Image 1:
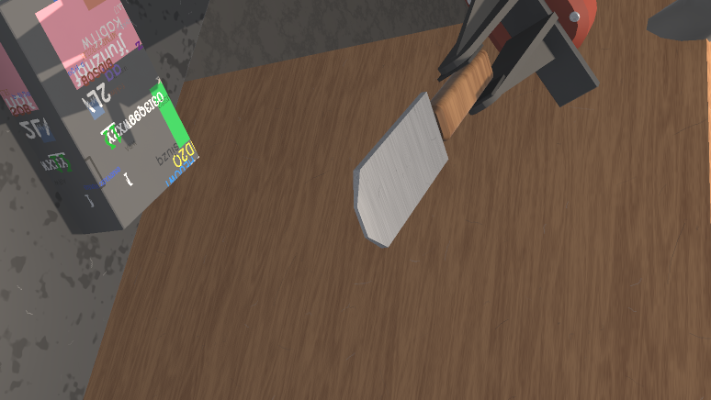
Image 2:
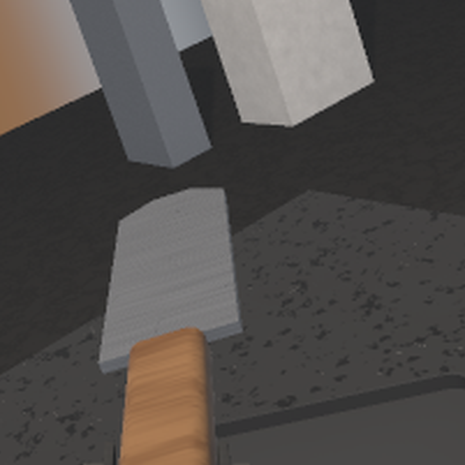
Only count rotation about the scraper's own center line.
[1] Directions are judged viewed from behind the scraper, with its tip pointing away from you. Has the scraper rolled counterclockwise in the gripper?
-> yes
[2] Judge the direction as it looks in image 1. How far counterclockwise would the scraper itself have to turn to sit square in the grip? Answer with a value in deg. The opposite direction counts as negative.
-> 19
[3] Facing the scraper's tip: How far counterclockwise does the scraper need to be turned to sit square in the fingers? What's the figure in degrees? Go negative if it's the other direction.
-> 19
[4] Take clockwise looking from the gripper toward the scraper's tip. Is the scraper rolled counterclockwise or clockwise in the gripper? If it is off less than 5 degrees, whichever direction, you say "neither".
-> counterclockwise
